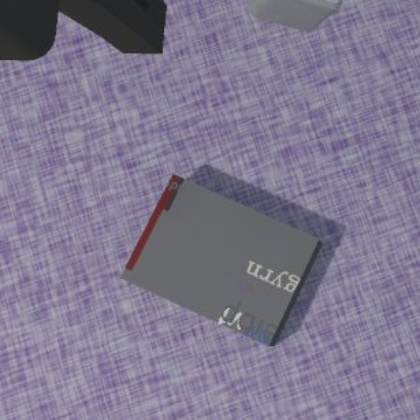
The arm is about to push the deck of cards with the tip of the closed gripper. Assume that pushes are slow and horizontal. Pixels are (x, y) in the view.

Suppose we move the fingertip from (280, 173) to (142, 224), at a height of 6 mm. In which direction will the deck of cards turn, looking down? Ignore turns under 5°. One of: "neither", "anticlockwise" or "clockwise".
anticlockwise
